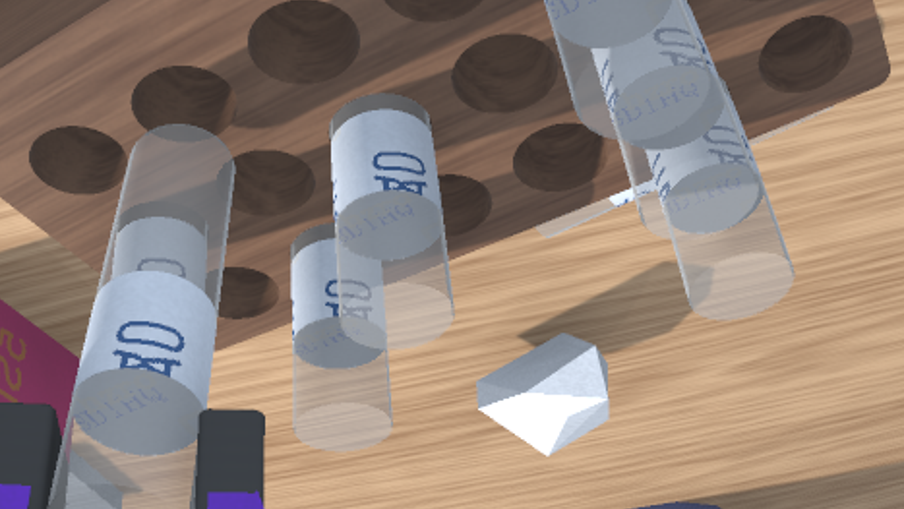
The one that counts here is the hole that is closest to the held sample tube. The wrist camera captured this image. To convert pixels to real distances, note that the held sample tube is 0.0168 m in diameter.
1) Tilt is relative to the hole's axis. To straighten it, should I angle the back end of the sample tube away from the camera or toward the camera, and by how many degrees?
Away from the camera, 9.6 degrees
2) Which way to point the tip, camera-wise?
Toward the camera.
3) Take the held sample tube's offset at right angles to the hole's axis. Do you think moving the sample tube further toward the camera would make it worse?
No
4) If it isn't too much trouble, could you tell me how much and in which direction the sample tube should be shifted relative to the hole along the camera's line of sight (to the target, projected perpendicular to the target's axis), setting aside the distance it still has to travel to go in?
3 mm toward the camera
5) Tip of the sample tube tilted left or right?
Right
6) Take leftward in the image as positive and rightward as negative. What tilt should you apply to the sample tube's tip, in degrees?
3.9°
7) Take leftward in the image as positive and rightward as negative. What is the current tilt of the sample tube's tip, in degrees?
-3.9°
